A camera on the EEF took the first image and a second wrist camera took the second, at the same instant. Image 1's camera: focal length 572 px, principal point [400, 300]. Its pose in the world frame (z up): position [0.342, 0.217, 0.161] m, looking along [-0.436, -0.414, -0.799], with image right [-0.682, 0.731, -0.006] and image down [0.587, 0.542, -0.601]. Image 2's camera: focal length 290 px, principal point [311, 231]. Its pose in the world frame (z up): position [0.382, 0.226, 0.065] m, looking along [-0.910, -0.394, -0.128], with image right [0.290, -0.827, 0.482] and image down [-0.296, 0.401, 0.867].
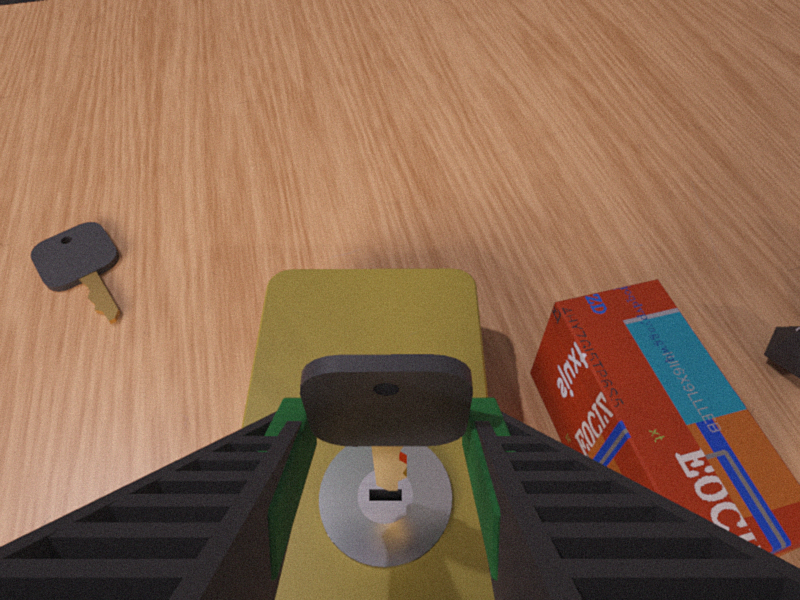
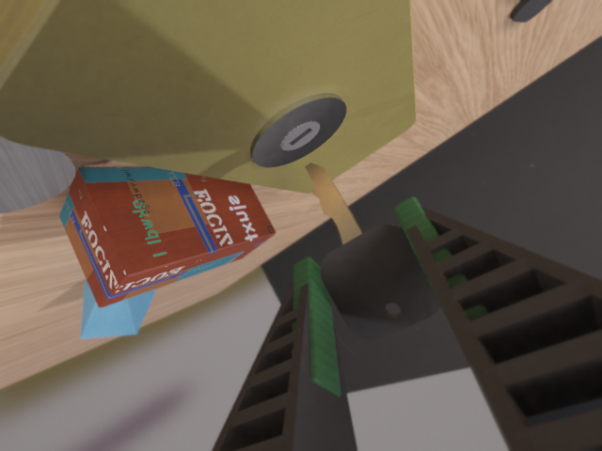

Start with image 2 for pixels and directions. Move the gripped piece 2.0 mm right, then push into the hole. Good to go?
Yes. It's already straight, so go ahead.
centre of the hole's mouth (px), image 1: [385, 495]
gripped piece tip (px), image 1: [392, 485]
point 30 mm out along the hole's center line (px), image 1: [381, 442]
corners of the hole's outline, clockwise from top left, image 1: [369, 489], [401, 489], [401, 500], [368, 501]
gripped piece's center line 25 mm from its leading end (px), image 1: [389, 437]
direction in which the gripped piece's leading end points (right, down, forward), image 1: [0.01, 0.61, 0.79]
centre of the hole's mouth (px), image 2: [300, 136]
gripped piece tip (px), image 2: [308, 165]
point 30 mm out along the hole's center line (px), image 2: [352, 226]
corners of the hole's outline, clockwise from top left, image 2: [288, 143], [309, 127], [312, 130], [292, 145]
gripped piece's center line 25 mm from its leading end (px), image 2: [353, 240]
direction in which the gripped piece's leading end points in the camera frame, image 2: [-0.49, -0.86, 0.12]
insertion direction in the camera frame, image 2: [-0.48, -0.87, 0.13]
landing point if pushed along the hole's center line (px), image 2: [294, 139]
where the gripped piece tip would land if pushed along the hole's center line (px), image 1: [393, 498]
